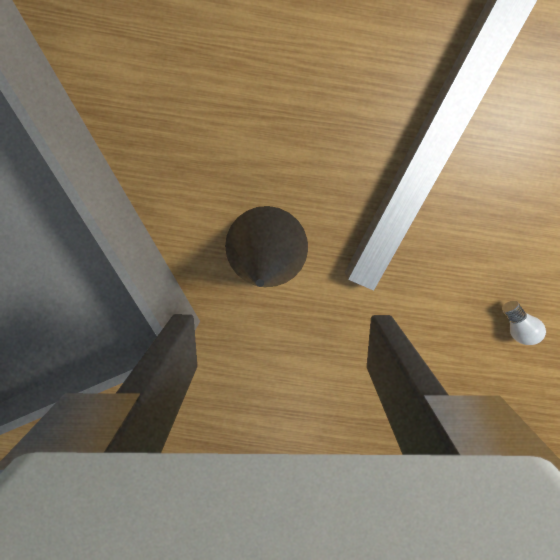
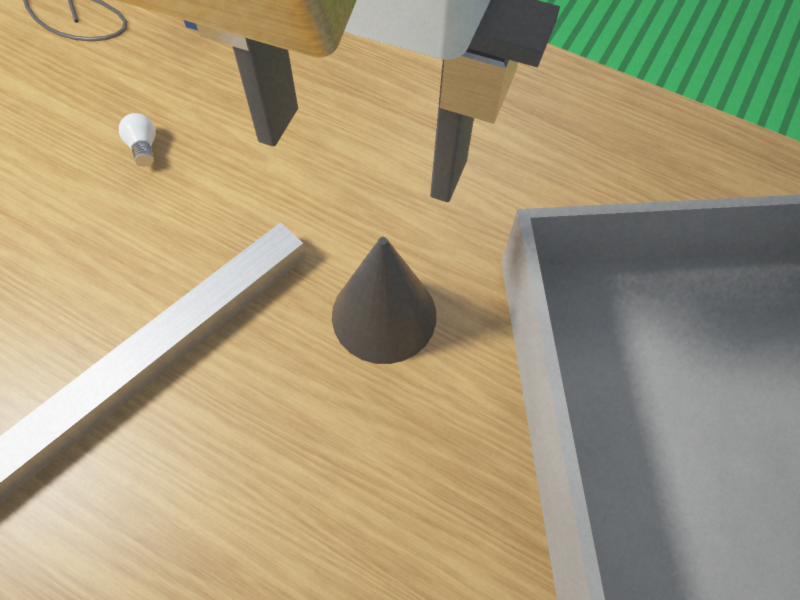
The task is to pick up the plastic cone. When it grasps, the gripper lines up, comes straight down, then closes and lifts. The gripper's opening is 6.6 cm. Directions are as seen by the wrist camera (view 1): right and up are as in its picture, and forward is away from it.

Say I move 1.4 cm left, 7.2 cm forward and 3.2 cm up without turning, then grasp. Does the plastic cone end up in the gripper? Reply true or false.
true

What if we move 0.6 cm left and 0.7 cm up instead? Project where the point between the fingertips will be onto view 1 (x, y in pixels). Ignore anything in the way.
(266, 323)

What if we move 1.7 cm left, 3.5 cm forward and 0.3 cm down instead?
(245, 334)

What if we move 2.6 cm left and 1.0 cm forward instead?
(218, 337)

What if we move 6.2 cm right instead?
(443, 341)

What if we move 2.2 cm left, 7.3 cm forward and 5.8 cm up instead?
(244, 222)

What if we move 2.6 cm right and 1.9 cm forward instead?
(340, 333)

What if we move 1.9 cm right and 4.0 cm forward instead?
(319, 327)

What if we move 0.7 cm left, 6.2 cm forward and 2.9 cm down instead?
(268, 373)
